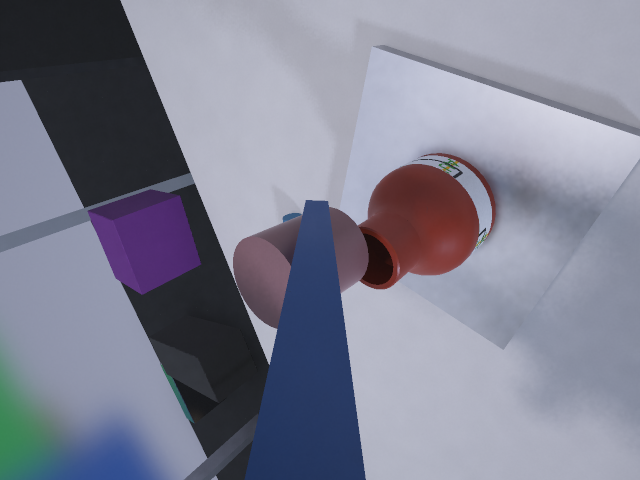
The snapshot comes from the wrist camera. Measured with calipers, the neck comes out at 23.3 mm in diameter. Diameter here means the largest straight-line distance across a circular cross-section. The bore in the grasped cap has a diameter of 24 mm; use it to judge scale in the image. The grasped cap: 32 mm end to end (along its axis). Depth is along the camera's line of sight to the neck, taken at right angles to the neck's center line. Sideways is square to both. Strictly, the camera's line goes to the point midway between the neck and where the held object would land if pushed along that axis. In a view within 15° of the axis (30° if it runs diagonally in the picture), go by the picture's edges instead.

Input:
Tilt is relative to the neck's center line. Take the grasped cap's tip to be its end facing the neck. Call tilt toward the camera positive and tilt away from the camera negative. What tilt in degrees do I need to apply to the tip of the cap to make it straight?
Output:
+5°
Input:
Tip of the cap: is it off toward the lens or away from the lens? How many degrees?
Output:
Away from the lens, 5°
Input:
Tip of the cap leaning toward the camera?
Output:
No
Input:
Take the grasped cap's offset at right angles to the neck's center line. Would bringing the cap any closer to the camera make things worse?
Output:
No
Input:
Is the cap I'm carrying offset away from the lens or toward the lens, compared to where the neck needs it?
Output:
It's offset away from the lens.
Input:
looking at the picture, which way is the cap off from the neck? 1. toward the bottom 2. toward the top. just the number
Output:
2
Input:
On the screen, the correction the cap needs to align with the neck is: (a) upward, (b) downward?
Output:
(b) downward
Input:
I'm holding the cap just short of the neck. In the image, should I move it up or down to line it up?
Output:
down
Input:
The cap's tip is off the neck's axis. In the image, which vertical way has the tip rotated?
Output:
Down
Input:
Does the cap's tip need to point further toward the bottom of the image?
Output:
No
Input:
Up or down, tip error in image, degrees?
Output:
Down 3°
